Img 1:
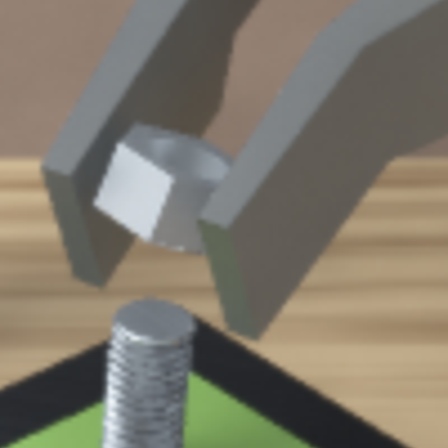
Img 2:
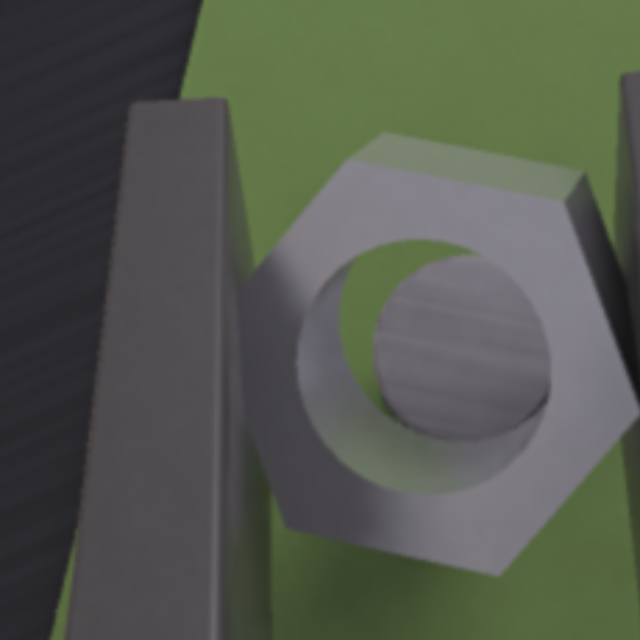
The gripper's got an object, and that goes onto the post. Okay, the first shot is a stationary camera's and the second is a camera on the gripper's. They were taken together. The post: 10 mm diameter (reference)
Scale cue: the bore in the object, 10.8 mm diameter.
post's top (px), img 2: (466, 349)
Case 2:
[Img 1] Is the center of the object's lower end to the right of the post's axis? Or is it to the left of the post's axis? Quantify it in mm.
right, 0.1 mm
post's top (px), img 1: (154, 319)
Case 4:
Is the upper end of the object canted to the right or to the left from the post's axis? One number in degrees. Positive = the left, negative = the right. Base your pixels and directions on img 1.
-16
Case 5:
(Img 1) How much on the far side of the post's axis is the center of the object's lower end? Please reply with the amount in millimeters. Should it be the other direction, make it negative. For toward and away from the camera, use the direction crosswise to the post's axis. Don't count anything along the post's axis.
+0.2
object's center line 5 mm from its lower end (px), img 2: (437, 348)
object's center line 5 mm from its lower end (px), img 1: (179, 185)
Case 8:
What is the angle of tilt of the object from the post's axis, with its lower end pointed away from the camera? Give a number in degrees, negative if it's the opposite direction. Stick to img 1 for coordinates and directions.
-12
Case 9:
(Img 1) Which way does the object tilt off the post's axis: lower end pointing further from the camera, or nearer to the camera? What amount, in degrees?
nearer, 12°
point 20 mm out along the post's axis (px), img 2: (449, 301)
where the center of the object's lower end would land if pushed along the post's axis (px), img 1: (155, 318)
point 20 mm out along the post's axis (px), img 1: (168, 176)
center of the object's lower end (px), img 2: (455, 323)
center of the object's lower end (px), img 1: (164, 223)
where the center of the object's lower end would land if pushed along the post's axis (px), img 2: (466, 353)
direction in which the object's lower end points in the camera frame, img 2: [0.16, -0.04, 0.99]
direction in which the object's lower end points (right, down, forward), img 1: [-0.31, 0.86, 0.40]
